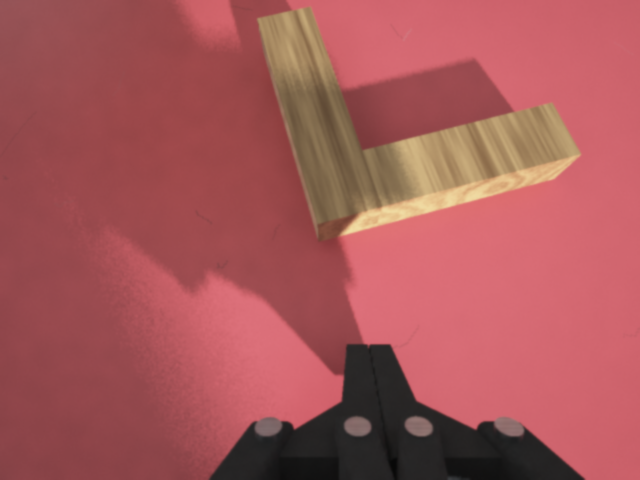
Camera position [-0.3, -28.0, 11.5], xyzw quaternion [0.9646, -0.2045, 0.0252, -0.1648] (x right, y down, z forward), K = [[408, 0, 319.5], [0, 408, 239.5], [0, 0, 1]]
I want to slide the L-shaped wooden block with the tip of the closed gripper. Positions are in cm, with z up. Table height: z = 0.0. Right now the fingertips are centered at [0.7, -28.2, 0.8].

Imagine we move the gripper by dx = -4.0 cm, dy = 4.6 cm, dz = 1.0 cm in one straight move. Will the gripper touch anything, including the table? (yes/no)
no
